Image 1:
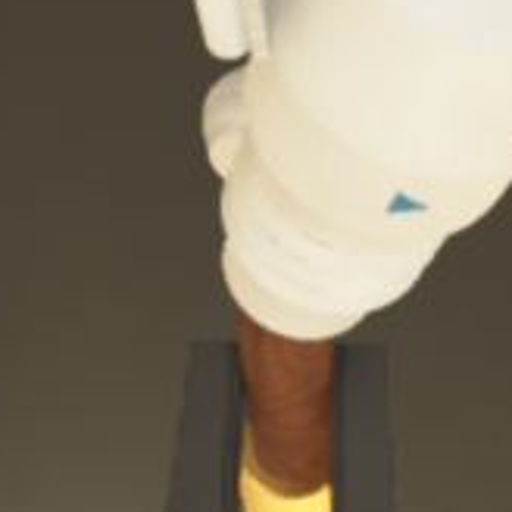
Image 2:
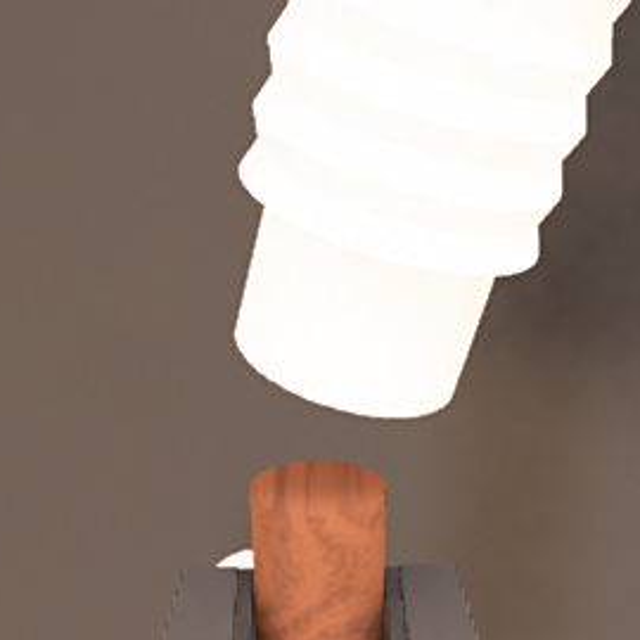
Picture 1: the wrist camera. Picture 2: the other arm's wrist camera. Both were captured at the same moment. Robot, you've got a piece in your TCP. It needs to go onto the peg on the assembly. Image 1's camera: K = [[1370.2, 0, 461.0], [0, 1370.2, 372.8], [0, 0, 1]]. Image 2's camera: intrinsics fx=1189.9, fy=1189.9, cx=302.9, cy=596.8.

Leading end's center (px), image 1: [301, 267]
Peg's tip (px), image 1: [284, 319]
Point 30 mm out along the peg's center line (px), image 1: [275, 194]
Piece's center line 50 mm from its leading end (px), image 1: [409, 65]
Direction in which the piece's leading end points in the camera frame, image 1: [-0.33, 0.37, 0.87]
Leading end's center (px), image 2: [344, 361]
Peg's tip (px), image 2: [317, 486]
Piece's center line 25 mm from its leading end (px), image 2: [423, 98]
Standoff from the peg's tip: 12.9 mm
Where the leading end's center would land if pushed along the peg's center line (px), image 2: [344, 483]
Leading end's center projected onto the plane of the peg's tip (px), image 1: [303, 317]

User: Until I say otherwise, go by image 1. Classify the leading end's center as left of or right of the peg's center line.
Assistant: Right

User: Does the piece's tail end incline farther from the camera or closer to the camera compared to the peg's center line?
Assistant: Closer

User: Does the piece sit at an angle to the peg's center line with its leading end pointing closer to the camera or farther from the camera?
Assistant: Farther

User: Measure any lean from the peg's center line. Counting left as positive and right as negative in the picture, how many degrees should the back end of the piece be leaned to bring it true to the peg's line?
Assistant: 15°

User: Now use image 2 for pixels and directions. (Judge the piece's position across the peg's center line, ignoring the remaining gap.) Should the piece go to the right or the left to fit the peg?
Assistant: It should go to the left.

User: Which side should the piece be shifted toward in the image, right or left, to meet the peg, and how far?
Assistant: Left, 2.7 mm
